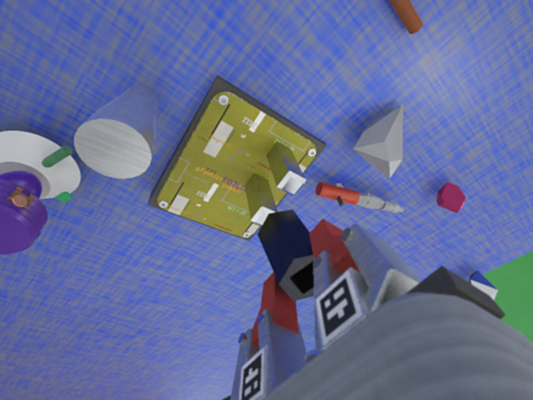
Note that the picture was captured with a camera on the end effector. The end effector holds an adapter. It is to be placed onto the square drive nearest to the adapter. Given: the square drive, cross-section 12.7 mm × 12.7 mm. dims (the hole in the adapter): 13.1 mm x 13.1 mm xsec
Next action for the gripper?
Tilt the adapter's rear end 7.9° left and 9.1° to the far side, pivoting on its leading end. Roll it 26.2° counterclockwise, as seen from its rear end. Shift the adapter 7 mm left and 6 mm to the far side. Then slide it straight on.
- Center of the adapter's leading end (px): x=280, y=229
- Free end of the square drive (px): x=265, y=219
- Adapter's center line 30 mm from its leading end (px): x=301, y=264
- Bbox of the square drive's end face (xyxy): [253, 210, 277, 228]
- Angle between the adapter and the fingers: 16.4°
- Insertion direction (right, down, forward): [-0.18, -0.59, 0.79]
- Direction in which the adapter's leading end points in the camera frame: [-0.28, -0.42, 0.87]
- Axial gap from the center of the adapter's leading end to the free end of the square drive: 18 mm
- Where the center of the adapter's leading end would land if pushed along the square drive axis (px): x=274, y=209
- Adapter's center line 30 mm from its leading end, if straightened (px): x=294, y=274
